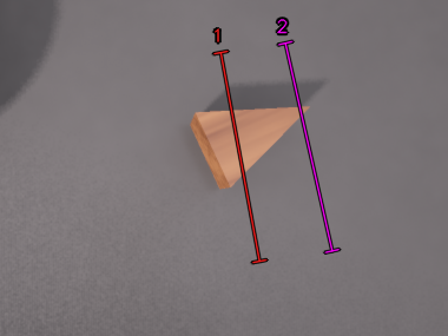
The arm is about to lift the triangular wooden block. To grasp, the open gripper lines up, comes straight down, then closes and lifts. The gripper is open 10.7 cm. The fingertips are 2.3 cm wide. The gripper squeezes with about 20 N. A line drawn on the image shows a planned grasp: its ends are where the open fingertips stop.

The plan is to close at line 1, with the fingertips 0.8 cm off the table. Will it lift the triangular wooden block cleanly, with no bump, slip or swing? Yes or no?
Yes
